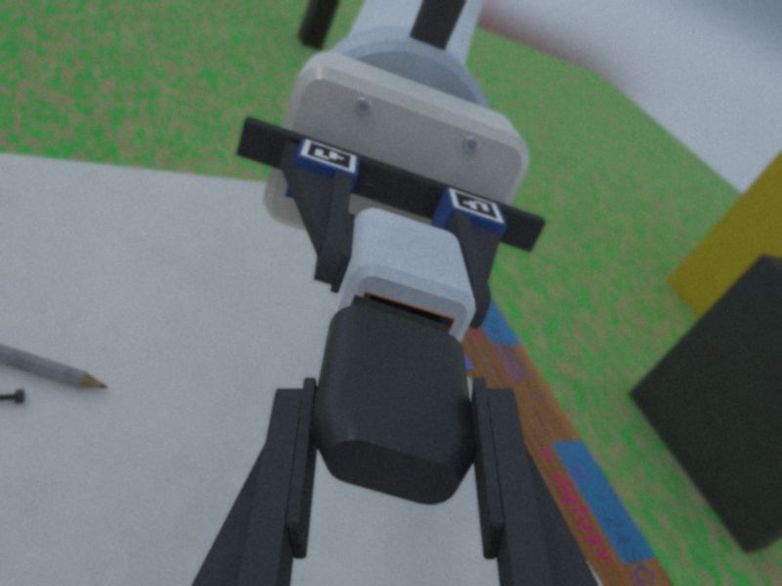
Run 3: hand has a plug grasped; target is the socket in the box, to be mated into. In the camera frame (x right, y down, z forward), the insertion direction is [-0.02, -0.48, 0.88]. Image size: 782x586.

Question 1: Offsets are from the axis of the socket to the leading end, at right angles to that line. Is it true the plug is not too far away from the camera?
Yes
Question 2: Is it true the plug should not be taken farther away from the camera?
No
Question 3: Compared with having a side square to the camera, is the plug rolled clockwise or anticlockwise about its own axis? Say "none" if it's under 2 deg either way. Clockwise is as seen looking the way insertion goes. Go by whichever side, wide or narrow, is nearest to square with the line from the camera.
clockwise
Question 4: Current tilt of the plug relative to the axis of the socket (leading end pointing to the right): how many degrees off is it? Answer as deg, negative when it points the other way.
2
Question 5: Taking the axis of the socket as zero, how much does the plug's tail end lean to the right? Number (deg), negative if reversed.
-2
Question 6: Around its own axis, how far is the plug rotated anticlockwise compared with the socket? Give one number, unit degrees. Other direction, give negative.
-1
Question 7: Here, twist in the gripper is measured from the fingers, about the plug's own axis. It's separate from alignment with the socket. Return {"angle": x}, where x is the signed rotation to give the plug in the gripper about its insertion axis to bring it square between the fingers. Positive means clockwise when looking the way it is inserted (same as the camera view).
{"angle": -21}
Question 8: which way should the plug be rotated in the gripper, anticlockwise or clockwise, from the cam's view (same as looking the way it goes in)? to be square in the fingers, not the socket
anticlockwise
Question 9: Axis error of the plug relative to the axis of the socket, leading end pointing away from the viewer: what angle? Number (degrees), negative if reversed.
-2
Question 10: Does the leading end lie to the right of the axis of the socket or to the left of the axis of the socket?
left
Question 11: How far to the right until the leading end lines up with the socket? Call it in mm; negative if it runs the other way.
1.6
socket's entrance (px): (405, 317)
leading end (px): (396, 320)
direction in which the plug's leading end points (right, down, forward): [0.02, -0.51, 0.86]
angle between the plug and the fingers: 12 deg
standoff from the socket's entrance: 8.9 mm
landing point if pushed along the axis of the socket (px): (395, 296)
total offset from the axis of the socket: 5.1 mm
